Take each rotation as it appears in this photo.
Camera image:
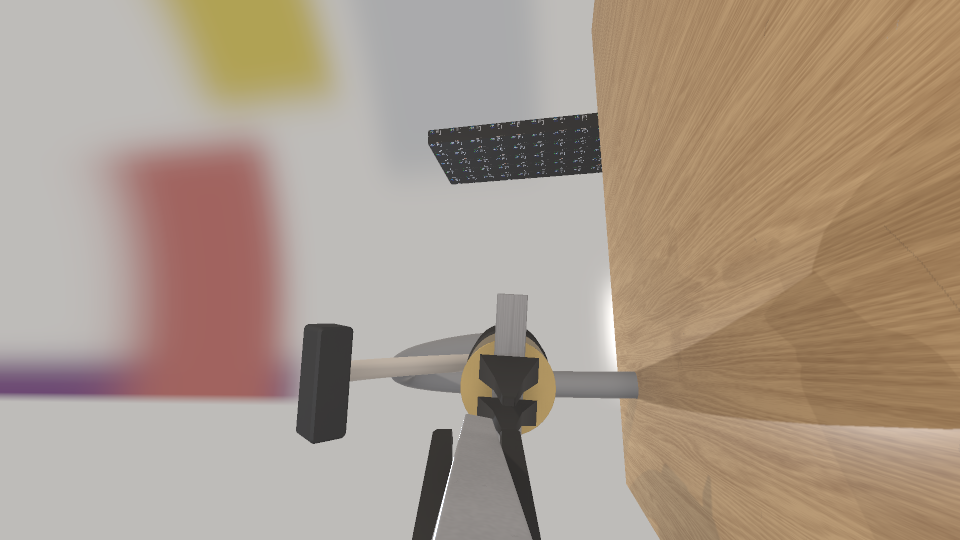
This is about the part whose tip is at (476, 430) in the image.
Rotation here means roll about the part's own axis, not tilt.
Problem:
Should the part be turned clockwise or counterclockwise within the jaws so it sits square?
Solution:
Counterclockwise
